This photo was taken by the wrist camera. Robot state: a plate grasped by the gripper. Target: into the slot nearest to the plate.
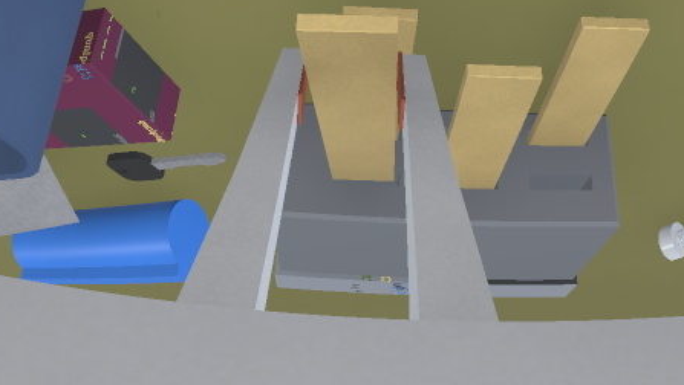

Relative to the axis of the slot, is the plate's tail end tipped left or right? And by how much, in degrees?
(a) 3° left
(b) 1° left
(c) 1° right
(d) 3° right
a

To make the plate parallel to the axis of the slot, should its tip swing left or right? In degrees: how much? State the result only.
Left, 3°

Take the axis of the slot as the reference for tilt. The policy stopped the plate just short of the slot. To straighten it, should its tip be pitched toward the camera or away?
Its tip should be pitched toward the camera.

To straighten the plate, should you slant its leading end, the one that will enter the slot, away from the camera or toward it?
toward

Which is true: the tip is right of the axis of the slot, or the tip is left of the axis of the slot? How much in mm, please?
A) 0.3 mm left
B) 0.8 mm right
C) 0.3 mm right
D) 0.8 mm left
D

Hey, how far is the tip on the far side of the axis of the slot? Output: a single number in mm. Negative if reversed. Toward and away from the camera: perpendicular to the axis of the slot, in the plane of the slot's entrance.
-0.5

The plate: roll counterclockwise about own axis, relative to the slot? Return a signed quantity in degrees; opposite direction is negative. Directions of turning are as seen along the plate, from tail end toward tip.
0
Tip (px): (363,174)
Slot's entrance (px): (366,176)
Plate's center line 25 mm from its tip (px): (360,149)
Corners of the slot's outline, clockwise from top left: (333,166), (400,169), (399,185), (332,182)
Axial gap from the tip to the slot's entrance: 1.9 mm
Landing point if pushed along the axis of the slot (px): (363,177)
